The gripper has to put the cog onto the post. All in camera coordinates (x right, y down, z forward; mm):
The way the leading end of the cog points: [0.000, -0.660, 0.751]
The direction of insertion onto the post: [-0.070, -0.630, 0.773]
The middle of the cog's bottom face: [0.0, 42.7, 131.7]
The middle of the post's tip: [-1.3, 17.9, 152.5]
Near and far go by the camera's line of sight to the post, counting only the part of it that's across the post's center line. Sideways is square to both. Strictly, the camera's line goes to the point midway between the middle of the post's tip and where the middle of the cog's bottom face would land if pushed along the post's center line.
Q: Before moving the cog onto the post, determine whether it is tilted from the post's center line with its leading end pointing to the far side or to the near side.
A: near side
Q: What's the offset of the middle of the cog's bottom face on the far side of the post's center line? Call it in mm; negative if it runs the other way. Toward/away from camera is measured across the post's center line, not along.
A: 6.0
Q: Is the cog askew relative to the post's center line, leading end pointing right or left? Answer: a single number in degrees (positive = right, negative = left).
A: 4
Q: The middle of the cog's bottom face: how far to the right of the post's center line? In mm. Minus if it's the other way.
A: -1.3
